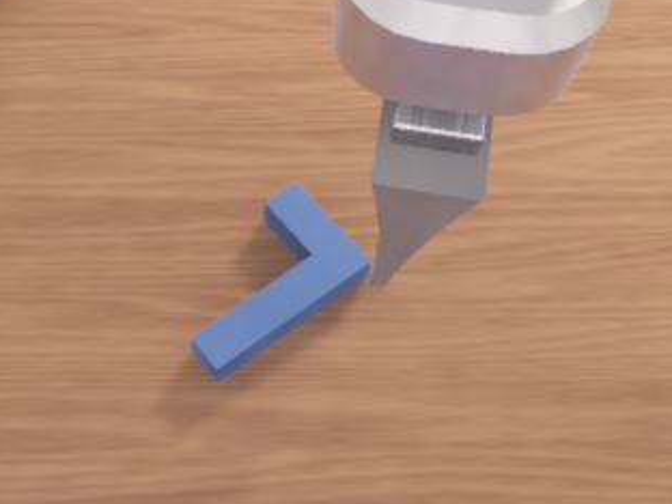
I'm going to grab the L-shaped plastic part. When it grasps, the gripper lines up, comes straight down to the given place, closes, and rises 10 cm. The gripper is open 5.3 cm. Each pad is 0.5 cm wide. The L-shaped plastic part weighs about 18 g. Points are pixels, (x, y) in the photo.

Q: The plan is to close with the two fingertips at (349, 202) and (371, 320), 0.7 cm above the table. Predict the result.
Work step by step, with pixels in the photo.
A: Way in: clear.
The fingers overlap it by 0.6 cm from their tips.
They meet a corner or a slope.
That's too steep for friction to hold.
Answer: It slips out as the fingers close.
